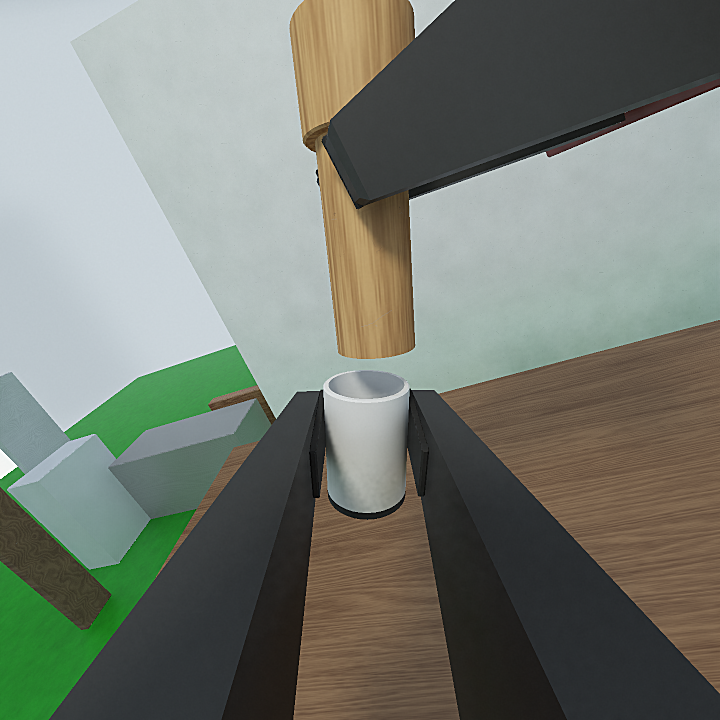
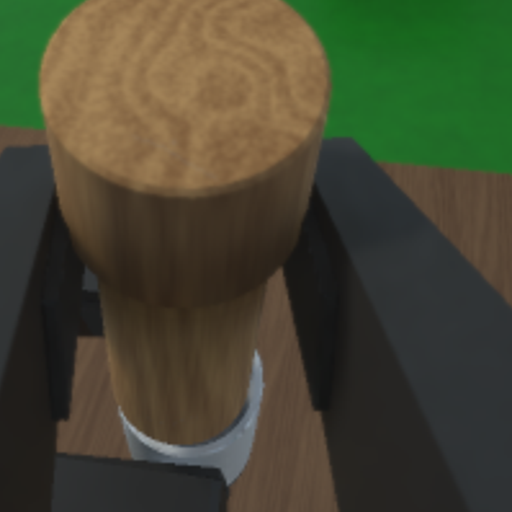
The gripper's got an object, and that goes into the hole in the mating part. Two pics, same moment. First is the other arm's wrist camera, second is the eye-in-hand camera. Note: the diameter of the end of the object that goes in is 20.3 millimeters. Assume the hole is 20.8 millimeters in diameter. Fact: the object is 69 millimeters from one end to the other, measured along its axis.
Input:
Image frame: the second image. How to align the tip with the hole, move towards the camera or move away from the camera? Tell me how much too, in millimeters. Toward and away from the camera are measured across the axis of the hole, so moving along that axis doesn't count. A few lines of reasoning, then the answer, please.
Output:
The second image: tip at [180, 373], hole at [188, 377]
The first image: tip at [376, 347], hole at [366, 383]
Let g be the gap along the axis, d the offset away from the second image's camera, and s the offset to the right in the second image
s ≈ -1.2 mm
In the second image it looks 0.6 mm out along the axis: 0.29 g + 0.96 d + 0.01 s = 0.6
In the first image it looks 9.5 mm out along the axis: 0.93 g - 0.07 d + 0.36 s = 9.5
Solving: g = 10.5 mm, d = -2.5 mm
So: away, 2.5 mm
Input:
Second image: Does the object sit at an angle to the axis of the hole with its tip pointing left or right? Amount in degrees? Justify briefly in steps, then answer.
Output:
Tip at [180, 373]
50 mm back along its center line: [183, 186]
If it were straight, that would be at [172, 220]
The difference has a component of 12.8 px right
At about 9.79 px/mm, that's 12.8 / 9.79 = 1.3 mm
Its rear end leans asin(1.3 / 50) = 1° that way, so its tip points left
So: left, 1°
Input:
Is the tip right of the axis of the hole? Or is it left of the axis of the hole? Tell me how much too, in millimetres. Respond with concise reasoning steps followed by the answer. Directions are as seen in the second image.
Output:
Tip at [180, 373], hole at [188, 377]
Gap along the axis ≈ 10.4 mm
Pushed straight in, it lands at [181, 393]
Its miss has a component of 7.4 px left
Scale that way ≈ 6.37 px/mm
Offset = 7.4 / 6.37 = 1.2 mm
So: left, 1.2 mm
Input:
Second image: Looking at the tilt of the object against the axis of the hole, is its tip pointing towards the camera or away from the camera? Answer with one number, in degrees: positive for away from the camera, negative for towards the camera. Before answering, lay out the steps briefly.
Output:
If it were straight, the object would be seen about 17° from end-on
It's seen about 21° from end-on
Its rear end leans 21 - 17 = 4° away from the camera, so its tip points towards the camera
So: -4
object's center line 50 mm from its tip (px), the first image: [359, 130]
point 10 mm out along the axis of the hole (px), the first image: [366, 348]
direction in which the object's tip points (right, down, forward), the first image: [0.09, 0.95, 0.29]
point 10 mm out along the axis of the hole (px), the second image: [188, 356]
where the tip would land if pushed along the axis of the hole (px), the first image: [376, 384]
